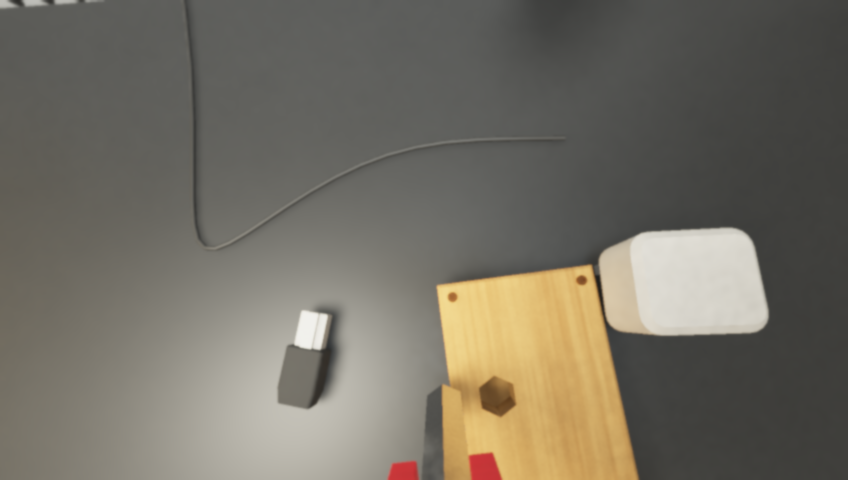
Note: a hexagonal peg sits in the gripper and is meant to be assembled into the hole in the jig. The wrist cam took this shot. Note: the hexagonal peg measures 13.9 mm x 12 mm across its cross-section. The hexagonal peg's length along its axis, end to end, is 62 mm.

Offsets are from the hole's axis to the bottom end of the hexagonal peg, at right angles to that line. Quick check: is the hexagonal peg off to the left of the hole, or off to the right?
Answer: It's off to the left.
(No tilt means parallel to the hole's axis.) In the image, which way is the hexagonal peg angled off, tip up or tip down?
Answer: Tip up
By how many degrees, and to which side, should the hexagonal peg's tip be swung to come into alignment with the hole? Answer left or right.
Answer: 2 degrees, right
